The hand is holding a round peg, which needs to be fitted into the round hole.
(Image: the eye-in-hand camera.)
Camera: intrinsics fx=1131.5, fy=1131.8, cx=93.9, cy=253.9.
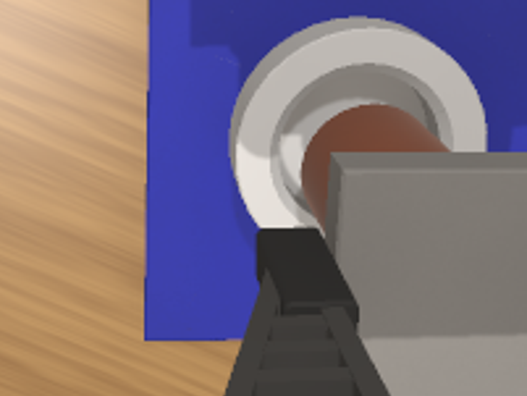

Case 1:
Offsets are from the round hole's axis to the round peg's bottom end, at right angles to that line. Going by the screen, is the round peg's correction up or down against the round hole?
The correction is up on the screen.
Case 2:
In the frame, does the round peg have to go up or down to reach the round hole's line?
It has to go up in the frame.
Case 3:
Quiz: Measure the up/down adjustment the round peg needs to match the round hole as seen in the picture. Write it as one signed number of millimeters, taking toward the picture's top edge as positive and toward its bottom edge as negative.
+1 mm
